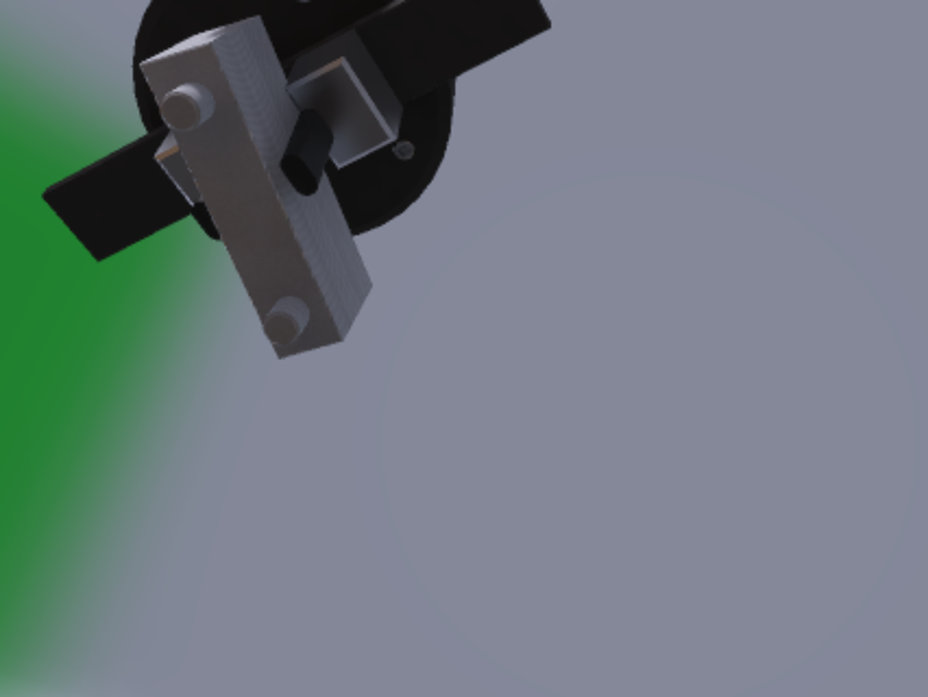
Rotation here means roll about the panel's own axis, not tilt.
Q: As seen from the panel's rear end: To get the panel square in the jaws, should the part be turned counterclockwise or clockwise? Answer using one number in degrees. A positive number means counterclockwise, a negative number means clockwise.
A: -10

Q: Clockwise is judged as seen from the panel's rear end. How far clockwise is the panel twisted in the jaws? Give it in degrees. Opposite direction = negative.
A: -10

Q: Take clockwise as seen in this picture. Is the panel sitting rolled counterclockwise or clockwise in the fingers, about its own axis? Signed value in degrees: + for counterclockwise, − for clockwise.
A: -10
